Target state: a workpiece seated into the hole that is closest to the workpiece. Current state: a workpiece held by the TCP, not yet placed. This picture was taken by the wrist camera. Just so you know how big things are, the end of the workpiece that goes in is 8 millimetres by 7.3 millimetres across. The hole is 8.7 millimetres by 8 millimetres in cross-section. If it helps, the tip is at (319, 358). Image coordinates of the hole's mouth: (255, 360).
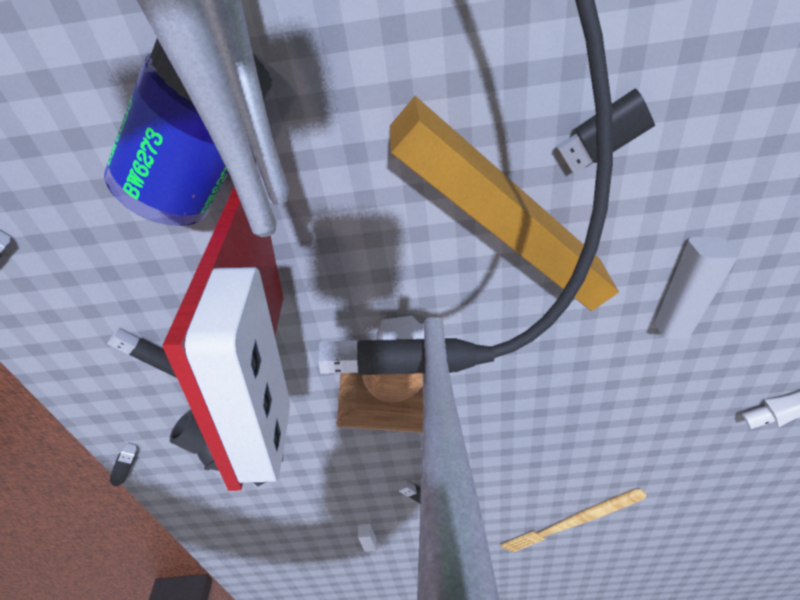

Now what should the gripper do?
It's lined up and straight, so push it straight in.
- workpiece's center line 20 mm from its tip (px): (384, 356)
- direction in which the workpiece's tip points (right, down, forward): [-1.00, 0.02, -0.03]
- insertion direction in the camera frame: [-1.00, 0.02, -0.03]
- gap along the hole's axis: 19.9 mm
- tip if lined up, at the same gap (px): (319, 359)
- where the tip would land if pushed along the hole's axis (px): (255, 360)
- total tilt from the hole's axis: 0 degrees
